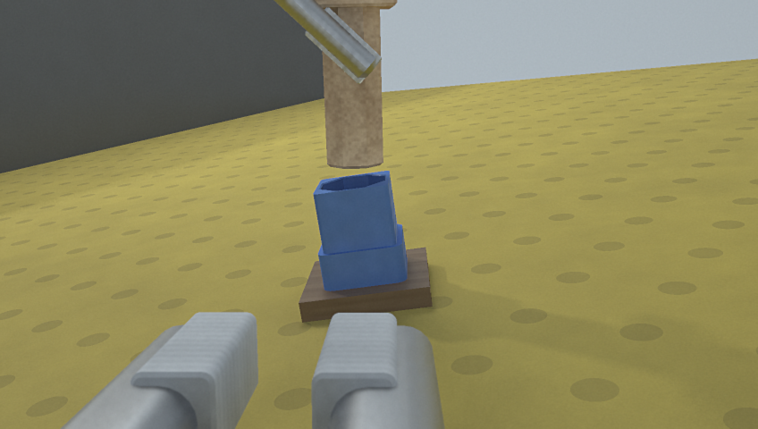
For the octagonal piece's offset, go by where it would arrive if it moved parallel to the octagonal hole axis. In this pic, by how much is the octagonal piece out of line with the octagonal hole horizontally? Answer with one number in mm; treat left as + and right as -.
-2 mm
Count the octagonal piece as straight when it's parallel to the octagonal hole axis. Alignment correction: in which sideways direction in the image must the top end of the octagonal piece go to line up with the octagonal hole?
Left
